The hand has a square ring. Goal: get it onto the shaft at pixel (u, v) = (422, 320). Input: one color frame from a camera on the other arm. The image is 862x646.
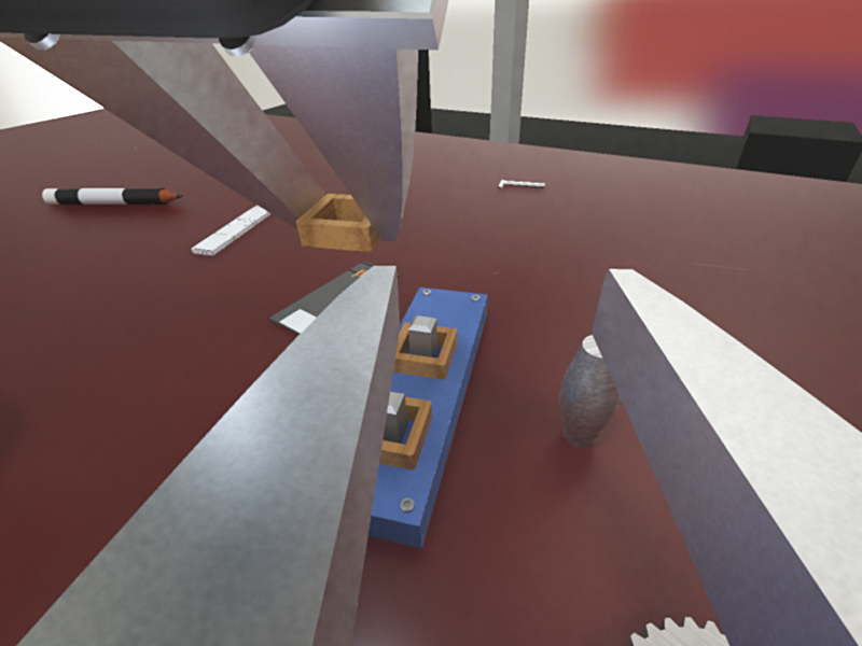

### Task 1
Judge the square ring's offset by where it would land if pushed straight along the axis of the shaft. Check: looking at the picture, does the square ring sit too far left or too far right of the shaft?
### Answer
Too far left

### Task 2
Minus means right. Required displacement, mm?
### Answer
-22.9 mm

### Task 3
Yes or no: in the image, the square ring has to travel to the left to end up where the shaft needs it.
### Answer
No

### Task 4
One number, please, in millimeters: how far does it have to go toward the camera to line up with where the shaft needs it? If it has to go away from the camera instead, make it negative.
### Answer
-4.9 mm
